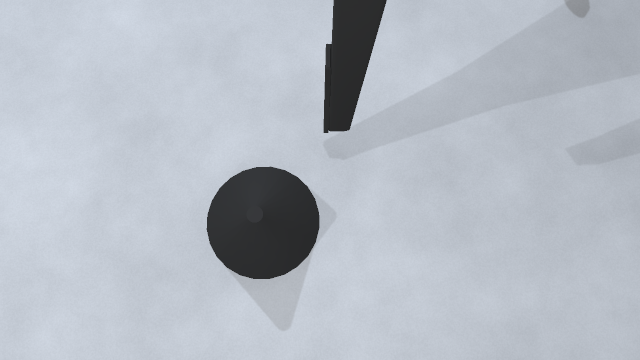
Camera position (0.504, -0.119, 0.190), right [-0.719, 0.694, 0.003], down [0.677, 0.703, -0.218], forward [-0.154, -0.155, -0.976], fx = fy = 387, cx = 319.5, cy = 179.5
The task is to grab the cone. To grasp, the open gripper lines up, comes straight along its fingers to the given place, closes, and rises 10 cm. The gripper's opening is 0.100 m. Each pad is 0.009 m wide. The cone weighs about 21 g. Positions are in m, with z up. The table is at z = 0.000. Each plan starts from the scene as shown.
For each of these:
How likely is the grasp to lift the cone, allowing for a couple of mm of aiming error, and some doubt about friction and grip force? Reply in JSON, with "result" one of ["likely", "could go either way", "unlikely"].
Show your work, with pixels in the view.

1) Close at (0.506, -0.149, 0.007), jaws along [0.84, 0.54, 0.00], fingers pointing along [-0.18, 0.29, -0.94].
Open fingertips: (240, 331) and (296, 124)
Their height above the table: 0.007 m
Way in: clear.
The fingers overlap it by 0.020 m from their tips.
They meet a corner or a slope.
That's too steep for friction to hold.
Answer: {"result": "unlikely"}

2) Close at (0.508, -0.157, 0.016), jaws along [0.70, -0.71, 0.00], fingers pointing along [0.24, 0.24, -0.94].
Open fingertips: (143, 208) and (364, 213)
Their height above the table: 0.016 m
Way in: clear.
The fingers overlap it by 0.009 m from their tips.
They meet a corner or a slope.
That's too steep for friction to hold.
Answer: {"result": "unlikely"}
